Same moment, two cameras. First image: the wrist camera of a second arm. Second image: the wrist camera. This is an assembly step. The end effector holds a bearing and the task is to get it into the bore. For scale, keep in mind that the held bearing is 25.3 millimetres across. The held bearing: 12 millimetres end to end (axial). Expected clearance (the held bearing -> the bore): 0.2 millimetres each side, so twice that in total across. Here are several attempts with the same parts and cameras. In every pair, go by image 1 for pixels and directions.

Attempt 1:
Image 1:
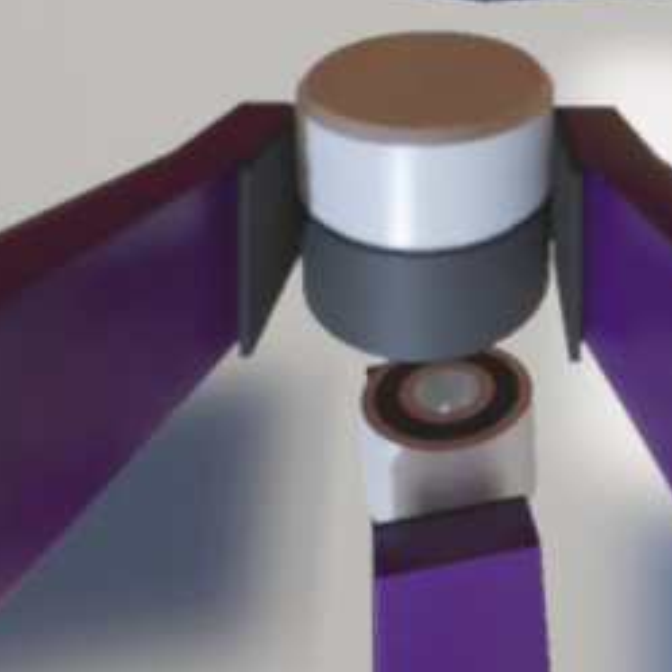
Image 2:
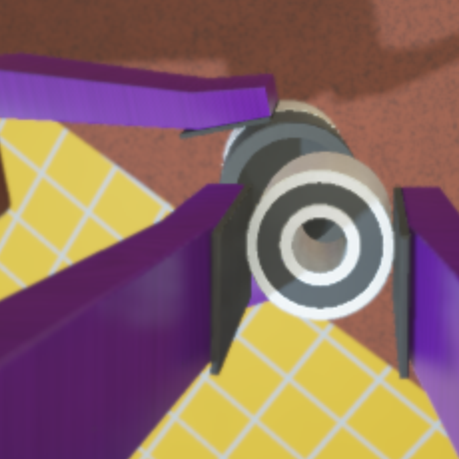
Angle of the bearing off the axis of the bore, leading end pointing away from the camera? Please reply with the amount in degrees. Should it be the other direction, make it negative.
12

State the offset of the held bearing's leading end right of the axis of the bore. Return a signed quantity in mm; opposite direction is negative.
2.6

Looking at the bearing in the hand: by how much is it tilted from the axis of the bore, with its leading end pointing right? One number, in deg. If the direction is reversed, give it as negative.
-3

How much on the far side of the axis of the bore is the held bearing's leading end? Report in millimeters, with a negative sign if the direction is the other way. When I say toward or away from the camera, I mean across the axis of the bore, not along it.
5.0

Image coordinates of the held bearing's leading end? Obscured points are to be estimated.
[446, 389]

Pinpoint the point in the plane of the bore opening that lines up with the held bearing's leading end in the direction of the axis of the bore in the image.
[446, 242]

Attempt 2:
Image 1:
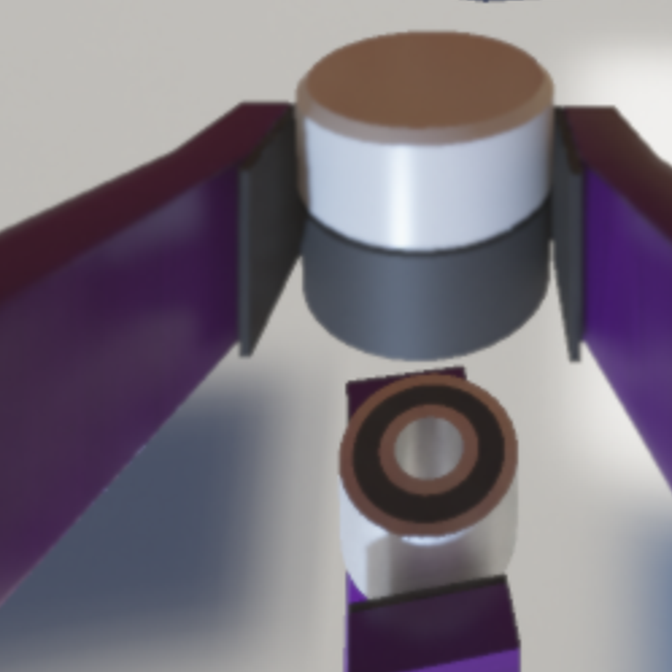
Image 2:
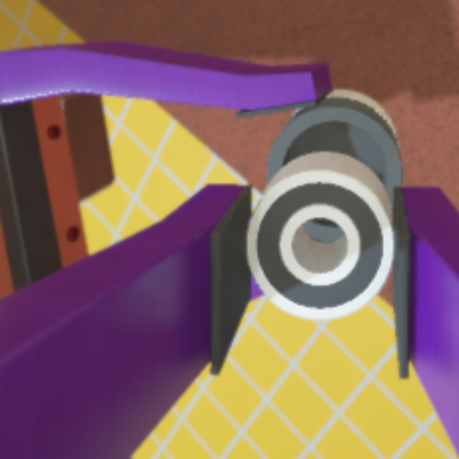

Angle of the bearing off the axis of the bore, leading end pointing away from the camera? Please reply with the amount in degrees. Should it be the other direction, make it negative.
0

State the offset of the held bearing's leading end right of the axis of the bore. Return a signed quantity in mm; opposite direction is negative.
0.0

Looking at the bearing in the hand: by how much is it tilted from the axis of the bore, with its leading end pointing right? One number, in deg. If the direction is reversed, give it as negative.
0

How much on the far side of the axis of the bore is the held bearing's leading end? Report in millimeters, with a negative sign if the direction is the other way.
0.0

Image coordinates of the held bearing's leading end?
[429, 446]

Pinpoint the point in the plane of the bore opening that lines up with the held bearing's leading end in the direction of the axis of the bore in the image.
[427, 266]
